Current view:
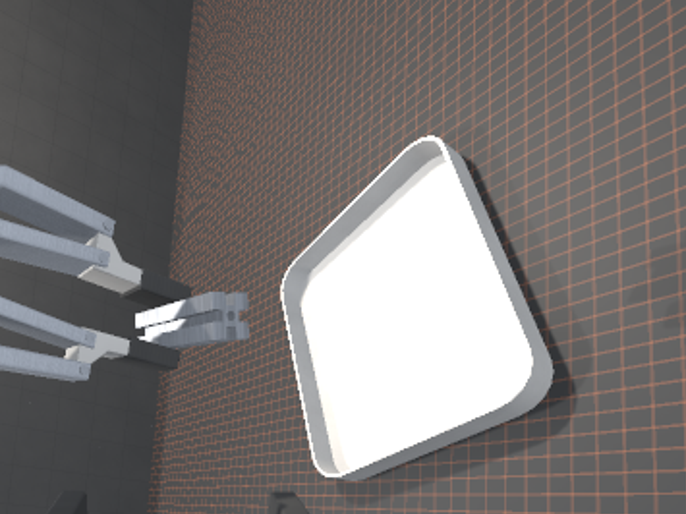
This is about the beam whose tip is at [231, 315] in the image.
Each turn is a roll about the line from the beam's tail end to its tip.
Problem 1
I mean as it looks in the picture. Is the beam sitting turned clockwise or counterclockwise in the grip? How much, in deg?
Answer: Counterclockwise, 16.6 deg

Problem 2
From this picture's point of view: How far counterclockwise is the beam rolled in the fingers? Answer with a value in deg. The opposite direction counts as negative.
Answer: 16.6

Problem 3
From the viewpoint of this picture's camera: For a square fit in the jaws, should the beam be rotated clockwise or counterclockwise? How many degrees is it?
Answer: Clockwise, 16.6 deg

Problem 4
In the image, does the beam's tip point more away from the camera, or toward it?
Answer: Toward
